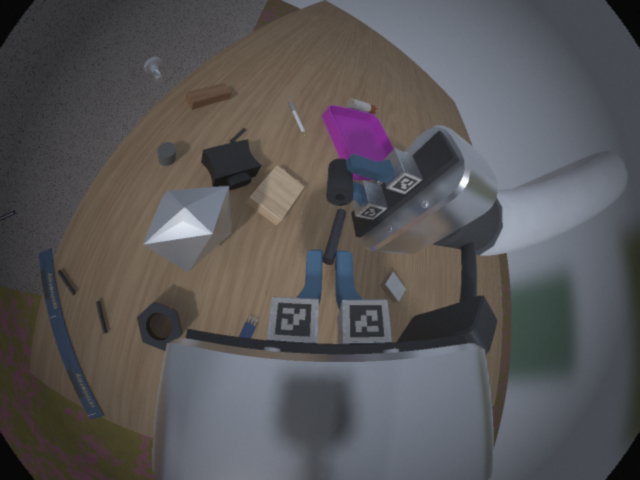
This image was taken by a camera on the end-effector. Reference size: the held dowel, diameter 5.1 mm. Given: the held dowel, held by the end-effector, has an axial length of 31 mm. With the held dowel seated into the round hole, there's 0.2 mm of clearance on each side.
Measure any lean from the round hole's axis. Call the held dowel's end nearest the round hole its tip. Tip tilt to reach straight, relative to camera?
9.0° toward the camera.
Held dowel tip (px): [341, 212]
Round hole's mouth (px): [339, 197]
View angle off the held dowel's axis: 45.1°
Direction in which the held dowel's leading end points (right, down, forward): [0.25, -0.76, 0.60]
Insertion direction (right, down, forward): [0.07, -0.87, 0.49]
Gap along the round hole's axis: 0.0106 m
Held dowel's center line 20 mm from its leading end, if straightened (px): [340, 246]
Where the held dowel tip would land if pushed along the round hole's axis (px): [341, 196]
